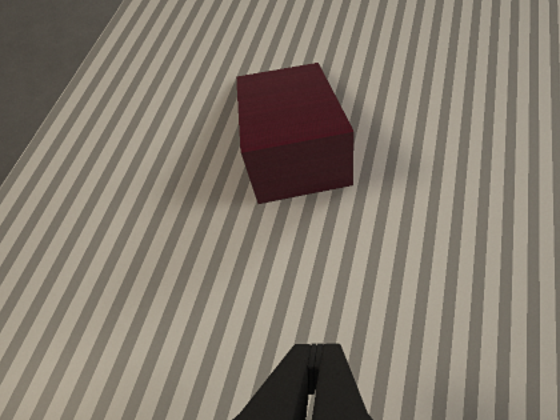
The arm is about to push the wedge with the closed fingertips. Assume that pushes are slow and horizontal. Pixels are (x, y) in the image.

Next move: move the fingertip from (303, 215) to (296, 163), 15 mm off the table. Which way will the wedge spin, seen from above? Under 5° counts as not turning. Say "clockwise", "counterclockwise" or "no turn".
no turn
